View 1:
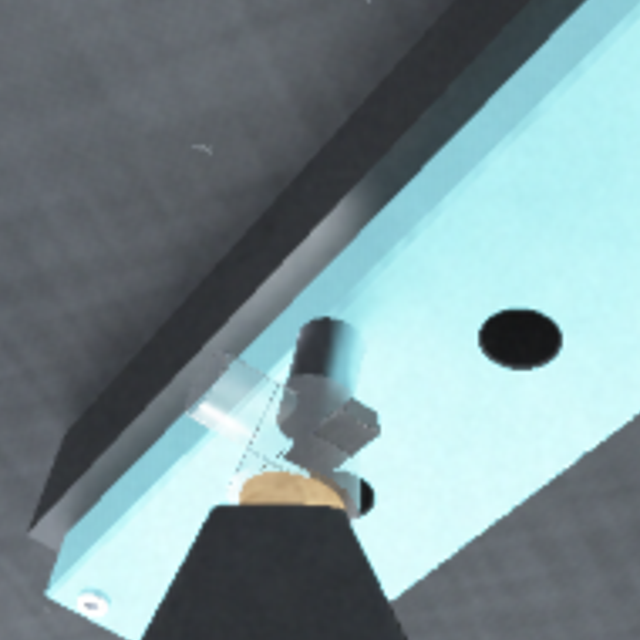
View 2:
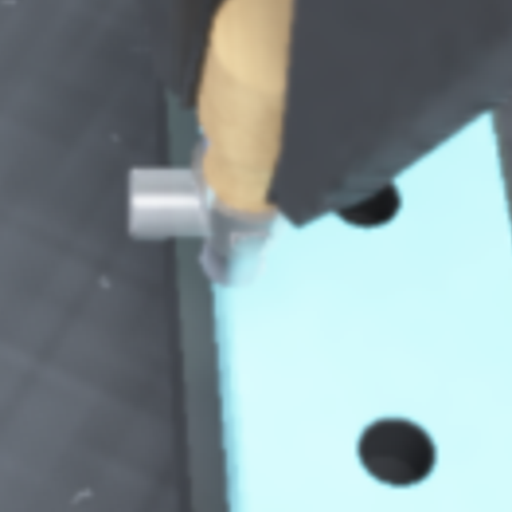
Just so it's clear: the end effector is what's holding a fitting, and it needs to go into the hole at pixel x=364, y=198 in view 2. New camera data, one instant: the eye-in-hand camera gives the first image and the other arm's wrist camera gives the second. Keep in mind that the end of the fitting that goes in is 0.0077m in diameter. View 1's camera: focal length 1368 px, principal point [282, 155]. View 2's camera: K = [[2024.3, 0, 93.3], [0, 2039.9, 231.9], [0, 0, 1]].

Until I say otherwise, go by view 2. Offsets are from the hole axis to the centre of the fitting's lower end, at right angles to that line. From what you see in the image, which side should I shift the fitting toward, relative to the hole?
The right

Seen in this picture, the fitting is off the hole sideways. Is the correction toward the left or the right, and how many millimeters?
Toward the right, 14.4 mm

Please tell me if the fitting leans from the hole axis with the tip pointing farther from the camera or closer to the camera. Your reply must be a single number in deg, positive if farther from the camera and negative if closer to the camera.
6

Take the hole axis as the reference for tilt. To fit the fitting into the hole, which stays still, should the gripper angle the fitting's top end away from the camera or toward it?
Angle the top end 6 degrees away from the camera.

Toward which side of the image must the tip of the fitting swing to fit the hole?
Right

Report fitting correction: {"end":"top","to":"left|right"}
{"end":"top","to":"left"}

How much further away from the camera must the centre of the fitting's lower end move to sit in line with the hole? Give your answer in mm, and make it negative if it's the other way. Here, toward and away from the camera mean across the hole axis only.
15.4

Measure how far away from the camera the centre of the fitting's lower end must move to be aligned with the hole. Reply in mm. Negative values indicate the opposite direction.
15.4

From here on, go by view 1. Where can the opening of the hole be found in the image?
[520, 339]

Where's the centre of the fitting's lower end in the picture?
[332, 339]

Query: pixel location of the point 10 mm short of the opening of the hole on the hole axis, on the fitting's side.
[519, 402]

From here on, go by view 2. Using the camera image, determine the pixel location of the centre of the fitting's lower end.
[233, 261]

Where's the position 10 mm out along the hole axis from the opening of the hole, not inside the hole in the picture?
[375, 149]

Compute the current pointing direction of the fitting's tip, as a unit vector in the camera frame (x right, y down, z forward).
[-0.03, 0.47, 0.88]

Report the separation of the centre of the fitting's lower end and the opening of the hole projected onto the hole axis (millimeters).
3.4

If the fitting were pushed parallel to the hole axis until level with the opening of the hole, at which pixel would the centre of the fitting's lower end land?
[231, 276]

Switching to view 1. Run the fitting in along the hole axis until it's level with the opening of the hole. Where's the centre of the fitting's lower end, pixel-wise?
[335, 319]

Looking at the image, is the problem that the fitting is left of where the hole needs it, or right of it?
It's left of it.

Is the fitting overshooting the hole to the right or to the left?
left
